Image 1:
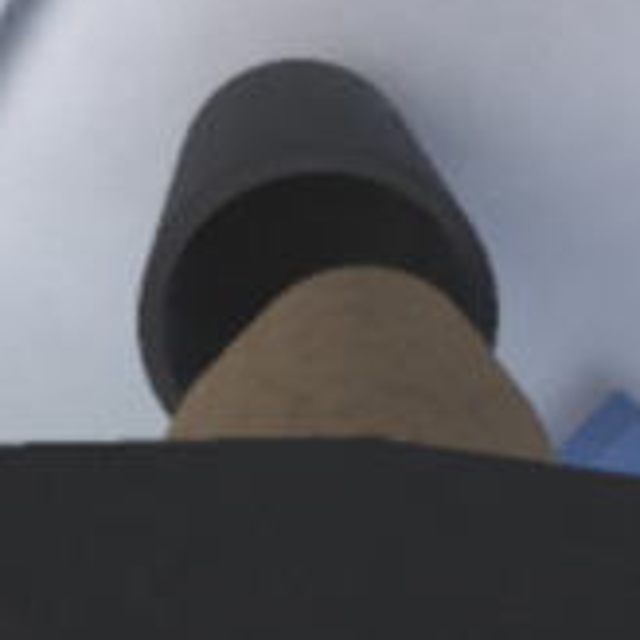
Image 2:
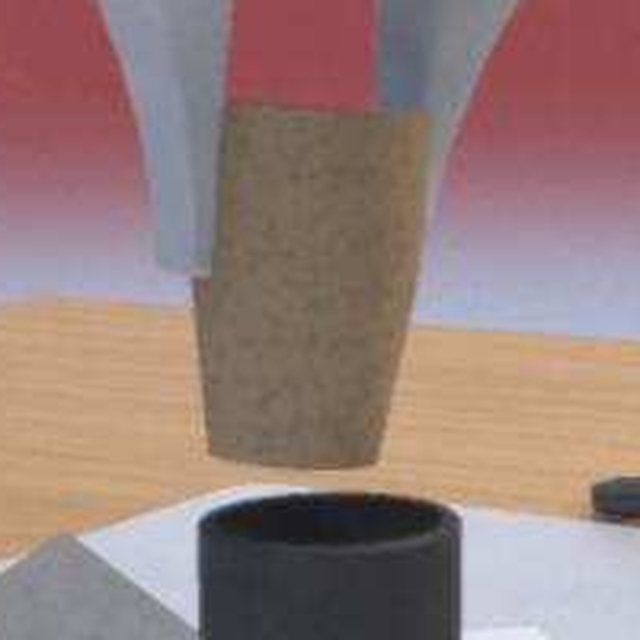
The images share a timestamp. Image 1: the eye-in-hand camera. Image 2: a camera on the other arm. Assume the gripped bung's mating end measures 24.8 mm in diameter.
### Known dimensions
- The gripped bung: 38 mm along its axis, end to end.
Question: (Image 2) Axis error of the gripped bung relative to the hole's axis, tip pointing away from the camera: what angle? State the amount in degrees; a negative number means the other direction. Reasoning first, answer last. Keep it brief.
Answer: If it were straight, the gripped bung would be seen about 78° from end-on
It's seen about 82° from end-on
Its rear end leans 82 - 78 = 4° away from the camera, so its tip points towards the camera
Answer: -4
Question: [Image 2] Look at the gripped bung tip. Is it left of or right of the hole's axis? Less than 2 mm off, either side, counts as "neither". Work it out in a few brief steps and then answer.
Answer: Tip at [293, 457], hole at [329, 519]
Gap along the axis ≈ 7.1 mm
Pushed straight in, it lands at [294, 519]
Its miss has a component of 34.8 px left
Scale that way ≈ 9.02 px/mm
Offset = 34.8 / 9.02 = 3.9 mm
Answer: left
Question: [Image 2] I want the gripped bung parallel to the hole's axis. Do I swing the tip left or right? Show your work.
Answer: Tip at [293, 457]
30 mm back along its center line: [309, 184]
If it were straight, that would be at [287, 185]
The difference has a component of 22.2 px right
At about 9.23 px/mm, that's 22.2 / 9.23 = 2.4 mm
Its rear end leans asin(2.4 / 30) = 5° that way, so its tip points left
Answer: right
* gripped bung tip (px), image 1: [363, 385]
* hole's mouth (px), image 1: [319, 325]
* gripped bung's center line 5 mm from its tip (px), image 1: [362, 411]
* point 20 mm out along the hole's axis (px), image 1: [334, 425]
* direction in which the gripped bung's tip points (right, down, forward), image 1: [0.04, -0.23, 0.97]
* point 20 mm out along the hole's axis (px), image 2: [326, 341]
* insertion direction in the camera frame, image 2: [0.01, 0.98, 0.21]
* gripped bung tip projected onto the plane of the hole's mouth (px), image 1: [356, 352]
